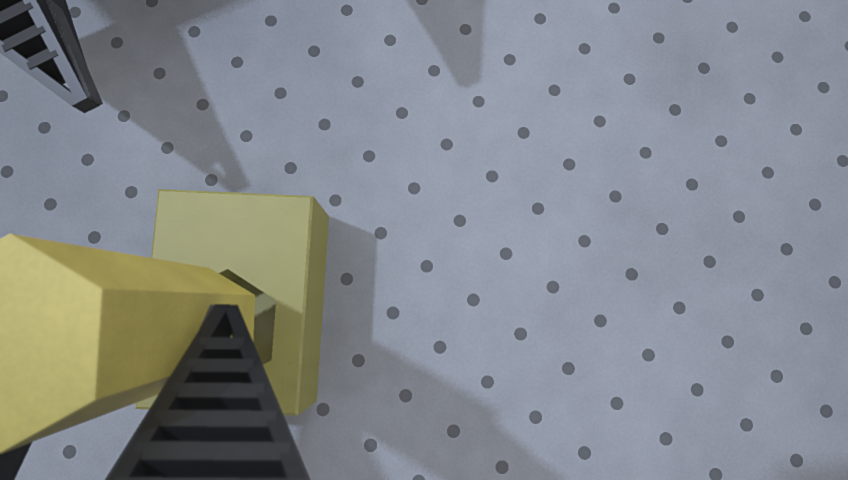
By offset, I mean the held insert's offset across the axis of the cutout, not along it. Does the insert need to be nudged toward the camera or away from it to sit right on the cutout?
Toward it

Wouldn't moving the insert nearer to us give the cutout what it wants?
Yes

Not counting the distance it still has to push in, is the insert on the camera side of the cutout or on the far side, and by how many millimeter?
On the far side, 1.0 mm.

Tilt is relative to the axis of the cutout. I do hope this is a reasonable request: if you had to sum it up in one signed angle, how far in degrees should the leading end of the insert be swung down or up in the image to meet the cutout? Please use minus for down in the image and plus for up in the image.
-2°

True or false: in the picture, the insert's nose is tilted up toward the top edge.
True

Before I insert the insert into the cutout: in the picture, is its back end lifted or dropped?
Dropped

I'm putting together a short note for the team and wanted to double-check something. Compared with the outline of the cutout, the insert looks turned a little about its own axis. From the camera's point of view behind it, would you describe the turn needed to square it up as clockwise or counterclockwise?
Clockwise

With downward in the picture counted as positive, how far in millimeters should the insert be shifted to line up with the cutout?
+1.6 mm

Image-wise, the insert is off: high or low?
High

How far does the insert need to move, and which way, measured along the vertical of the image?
1.6 mm toward the bottom
